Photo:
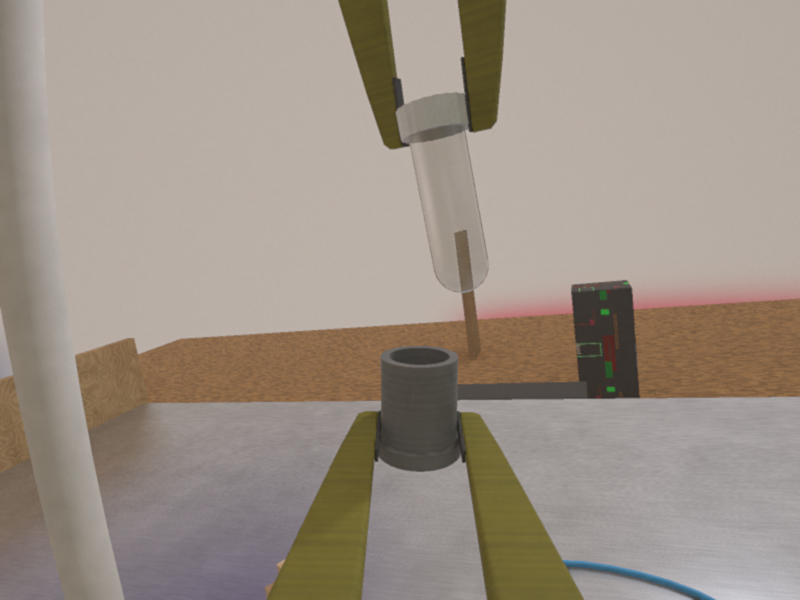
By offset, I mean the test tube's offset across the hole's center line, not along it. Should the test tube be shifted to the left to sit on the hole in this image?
Yes
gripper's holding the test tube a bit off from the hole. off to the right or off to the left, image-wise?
to the right
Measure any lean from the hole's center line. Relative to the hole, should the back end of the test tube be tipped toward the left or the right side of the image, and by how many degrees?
Toward the right side, 12 degrees
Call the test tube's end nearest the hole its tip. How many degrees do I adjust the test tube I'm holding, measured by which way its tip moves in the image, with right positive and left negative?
-12°
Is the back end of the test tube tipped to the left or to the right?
left
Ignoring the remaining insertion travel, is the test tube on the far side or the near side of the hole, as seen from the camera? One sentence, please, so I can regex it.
It is on the far side.
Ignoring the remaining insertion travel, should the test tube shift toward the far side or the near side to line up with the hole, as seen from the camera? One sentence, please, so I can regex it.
It should shift toward the near side.
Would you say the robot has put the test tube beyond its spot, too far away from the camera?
Yes
